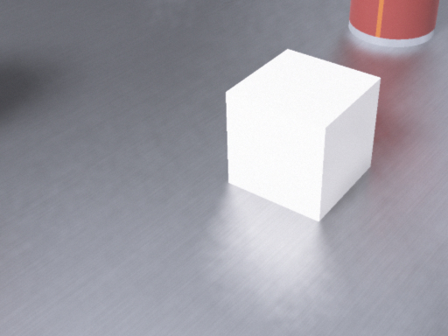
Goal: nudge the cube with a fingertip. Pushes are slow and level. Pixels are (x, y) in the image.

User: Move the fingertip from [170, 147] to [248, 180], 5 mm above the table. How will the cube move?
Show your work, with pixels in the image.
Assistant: In the image, it goes mostly right.
The center of mass is at [302, 131]. Projected to the push's height, it's at [301, 165].
The push's line passes below the center of mass.
Pushing right, below the center of mass, turns it counterclockwise.
Answer: It slides, and turns counterclockwise by about 30° (seen from above).
